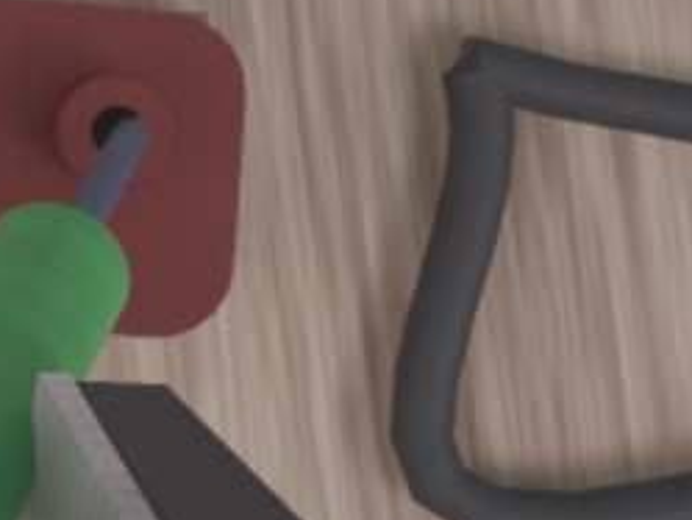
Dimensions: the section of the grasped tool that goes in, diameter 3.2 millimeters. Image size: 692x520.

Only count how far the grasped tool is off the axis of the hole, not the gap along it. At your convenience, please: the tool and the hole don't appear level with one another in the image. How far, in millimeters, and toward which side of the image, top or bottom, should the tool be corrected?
Toward the bottom, 1.4 mm

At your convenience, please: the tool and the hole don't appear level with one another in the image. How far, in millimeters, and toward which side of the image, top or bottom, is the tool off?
Toward the top, 1.4 mm

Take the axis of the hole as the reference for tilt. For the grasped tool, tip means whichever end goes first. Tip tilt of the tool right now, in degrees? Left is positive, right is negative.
-19°

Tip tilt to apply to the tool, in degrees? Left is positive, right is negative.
+19°

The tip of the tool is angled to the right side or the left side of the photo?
It is angled to the right side.

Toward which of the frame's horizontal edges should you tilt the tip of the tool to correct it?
Toward the bottom edge

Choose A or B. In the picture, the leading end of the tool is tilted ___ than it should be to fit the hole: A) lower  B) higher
B

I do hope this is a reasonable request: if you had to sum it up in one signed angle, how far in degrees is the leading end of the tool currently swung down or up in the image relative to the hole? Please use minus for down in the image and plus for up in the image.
+17°
